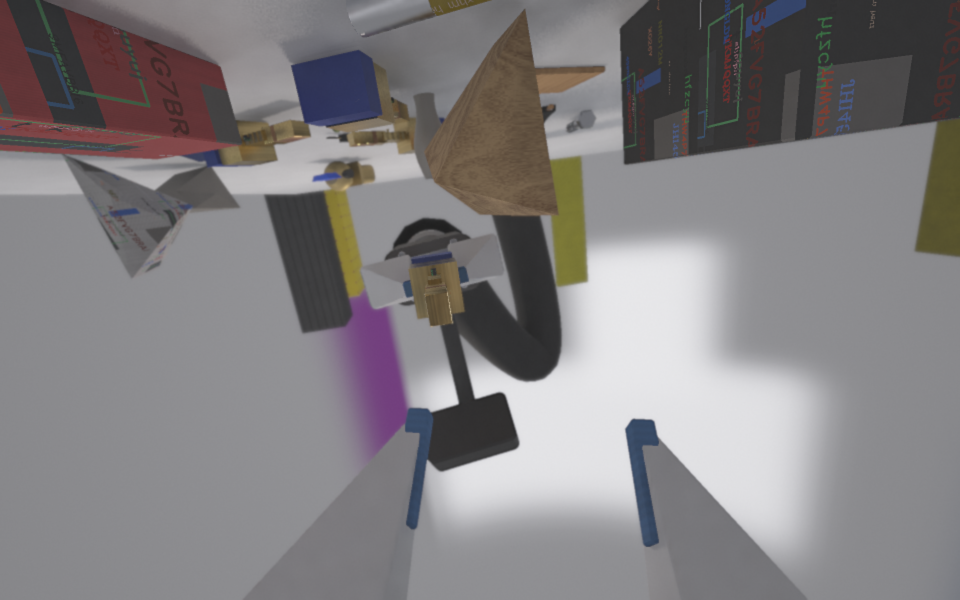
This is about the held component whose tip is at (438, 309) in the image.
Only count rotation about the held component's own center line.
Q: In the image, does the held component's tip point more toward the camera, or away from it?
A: toward

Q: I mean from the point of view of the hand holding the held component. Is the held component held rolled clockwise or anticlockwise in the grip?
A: anticlockwise
